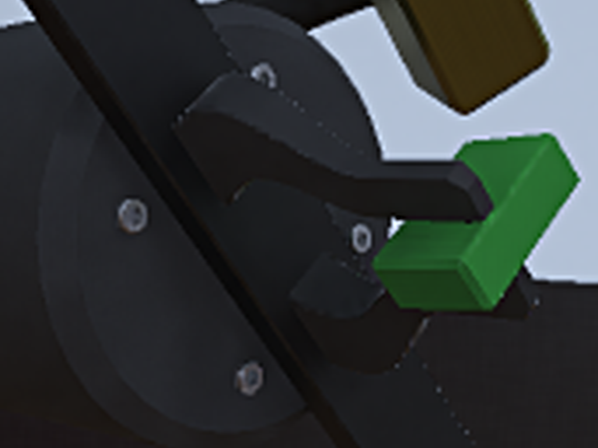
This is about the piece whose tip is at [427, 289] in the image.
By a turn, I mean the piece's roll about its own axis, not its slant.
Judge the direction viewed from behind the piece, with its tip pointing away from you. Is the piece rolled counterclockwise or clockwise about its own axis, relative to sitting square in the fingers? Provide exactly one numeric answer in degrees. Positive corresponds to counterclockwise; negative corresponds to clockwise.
-5
